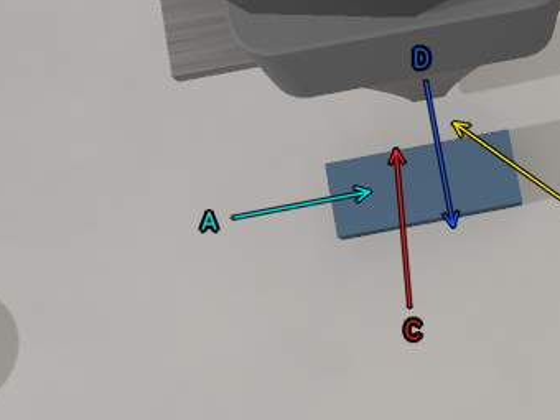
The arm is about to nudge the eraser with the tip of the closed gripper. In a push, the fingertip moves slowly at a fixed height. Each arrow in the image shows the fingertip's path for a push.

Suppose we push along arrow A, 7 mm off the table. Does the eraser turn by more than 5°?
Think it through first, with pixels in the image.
The push goes from [233, 217] to [369, 191].
In the image, it goes mostly right.
The center of mass is at [424, 185].
The push's line passes through the center of mass.
Pushing right, through the center of mass, slides it with almost no turn.
Answer: No.
